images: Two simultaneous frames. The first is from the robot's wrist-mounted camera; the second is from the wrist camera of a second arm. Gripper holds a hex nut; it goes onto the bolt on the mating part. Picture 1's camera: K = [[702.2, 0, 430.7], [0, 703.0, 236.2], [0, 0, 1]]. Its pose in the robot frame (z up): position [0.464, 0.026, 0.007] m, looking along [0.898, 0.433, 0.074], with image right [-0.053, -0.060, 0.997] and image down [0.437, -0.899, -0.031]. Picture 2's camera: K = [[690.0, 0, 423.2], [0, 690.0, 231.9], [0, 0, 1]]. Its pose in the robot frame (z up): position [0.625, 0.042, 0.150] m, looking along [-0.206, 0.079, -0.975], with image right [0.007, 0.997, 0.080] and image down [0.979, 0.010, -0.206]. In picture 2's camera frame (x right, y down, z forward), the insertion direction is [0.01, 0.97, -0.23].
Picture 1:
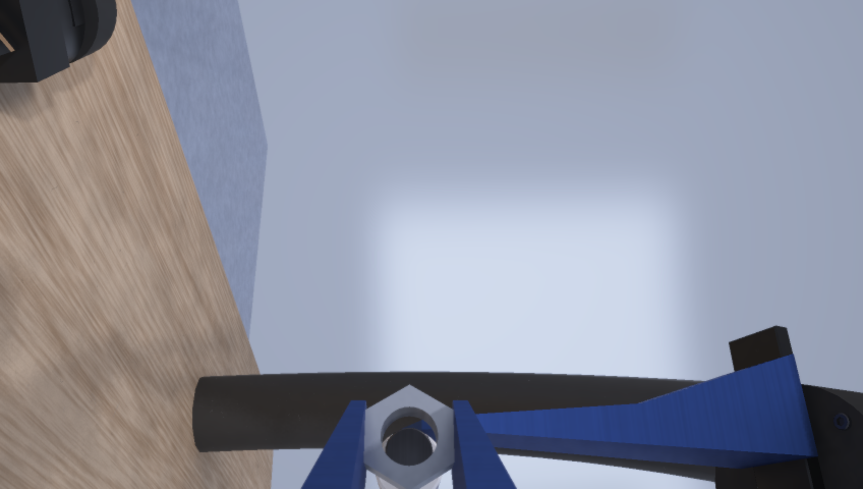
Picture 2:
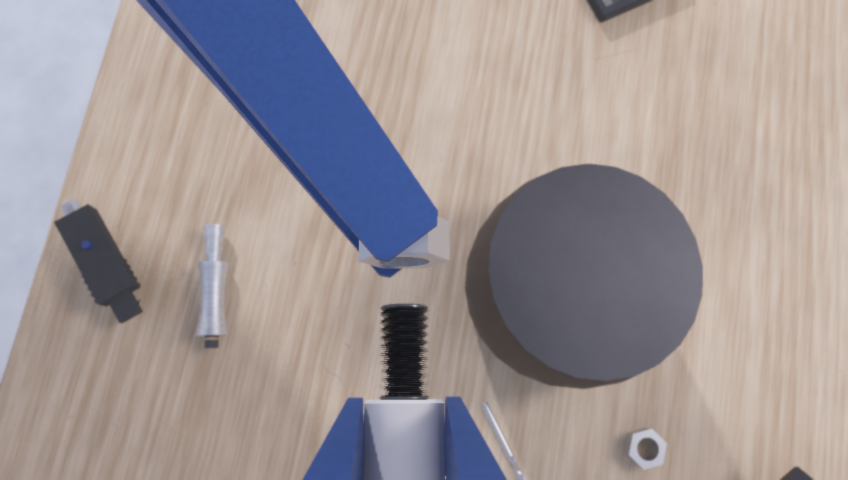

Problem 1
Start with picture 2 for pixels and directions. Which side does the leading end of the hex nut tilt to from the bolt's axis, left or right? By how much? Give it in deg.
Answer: 0 deg
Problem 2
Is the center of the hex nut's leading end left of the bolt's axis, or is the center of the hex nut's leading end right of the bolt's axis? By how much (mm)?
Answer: 0.0 mm
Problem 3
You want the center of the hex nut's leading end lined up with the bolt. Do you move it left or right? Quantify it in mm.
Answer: 0.0 mm
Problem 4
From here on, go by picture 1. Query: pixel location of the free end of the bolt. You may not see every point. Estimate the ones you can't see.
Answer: [409, 451]
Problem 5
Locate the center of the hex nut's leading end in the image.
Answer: [409, 443]
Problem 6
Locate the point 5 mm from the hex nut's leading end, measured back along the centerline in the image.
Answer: [409, 439]
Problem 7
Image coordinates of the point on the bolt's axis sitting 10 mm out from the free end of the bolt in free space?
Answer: [409, 443]
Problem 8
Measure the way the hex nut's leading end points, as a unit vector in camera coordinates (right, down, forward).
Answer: [-0.03, 0.44, 0.90]
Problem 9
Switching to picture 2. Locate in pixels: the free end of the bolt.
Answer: [404, 306]
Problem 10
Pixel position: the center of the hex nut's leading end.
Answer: [404, 261]
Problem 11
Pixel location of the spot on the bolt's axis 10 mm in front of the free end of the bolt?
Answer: [404, 257]
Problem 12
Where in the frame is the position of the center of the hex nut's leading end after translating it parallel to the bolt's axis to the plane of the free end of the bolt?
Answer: [404, 306]
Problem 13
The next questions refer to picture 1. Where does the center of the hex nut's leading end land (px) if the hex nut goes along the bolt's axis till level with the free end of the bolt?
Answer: [409, 451]
